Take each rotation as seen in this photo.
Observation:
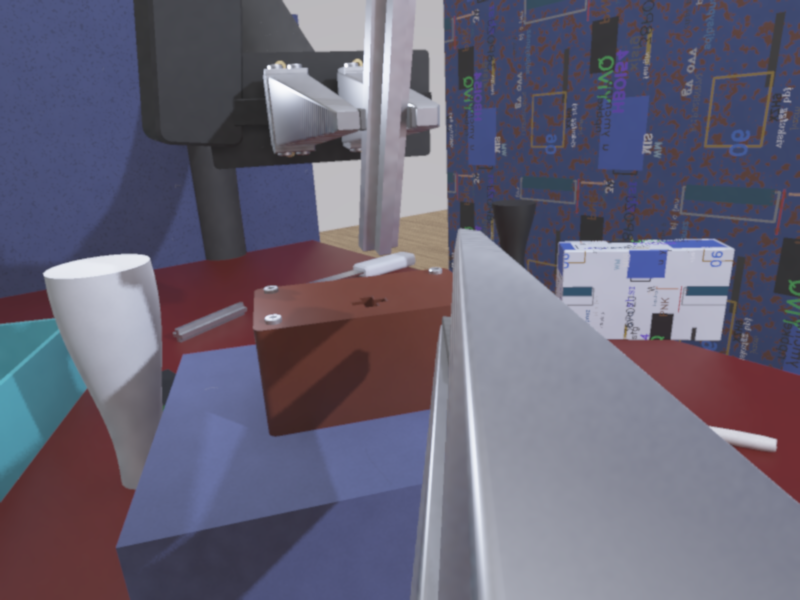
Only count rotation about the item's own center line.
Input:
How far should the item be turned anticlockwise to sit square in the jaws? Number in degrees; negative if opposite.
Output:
-9
